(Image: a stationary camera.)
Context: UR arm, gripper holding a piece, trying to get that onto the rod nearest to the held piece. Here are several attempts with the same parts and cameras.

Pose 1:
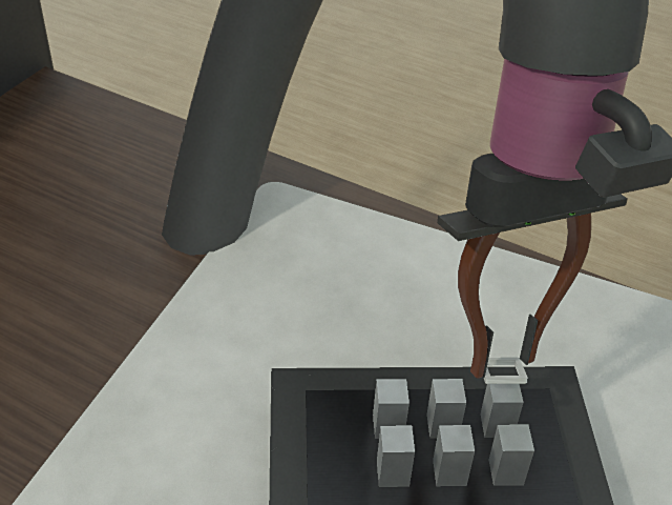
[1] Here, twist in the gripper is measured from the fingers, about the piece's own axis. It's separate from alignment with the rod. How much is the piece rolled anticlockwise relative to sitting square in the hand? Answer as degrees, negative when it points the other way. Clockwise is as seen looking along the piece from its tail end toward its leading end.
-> -26
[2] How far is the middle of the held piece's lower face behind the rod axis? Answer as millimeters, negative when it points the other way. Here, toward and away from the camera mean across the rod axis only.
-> 8.4
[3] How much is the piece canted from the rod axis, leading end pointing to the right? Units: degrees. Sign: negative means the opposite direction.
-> 8
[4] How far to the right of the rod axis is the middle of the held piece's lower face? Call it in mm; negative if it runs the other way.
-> -5.0
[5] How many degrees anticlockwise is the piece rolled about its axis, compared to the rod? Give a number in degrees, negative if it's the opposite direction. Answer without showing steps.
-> -1
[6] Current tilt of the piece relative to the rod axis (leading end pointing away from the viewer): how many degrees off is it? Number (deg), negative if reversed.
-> -19
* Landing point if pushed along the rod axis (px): [500, 379]

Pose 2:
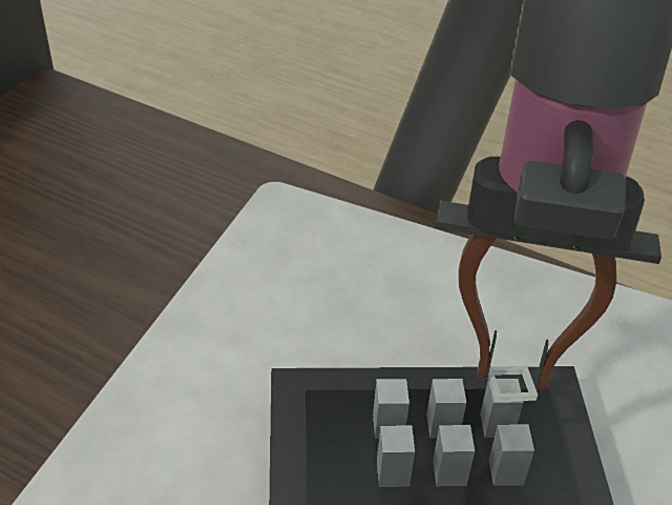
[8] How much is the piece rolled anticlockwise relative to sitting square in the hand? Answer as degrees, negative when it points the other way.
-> 17
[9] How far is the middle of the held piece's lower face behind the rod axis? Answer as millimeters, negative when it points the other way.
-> -6.2
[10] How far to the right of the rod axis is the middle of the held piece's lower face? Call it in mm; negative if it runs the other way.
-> 2.6
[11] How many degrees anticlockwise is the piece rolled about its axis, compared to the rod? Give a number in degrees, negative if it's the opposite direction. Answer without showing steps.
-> 3
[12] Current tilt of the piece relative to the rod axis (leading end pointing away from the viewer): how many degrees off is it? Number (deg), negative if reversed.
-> -6
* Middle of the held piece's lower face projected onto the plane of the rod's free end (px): [507, 398]
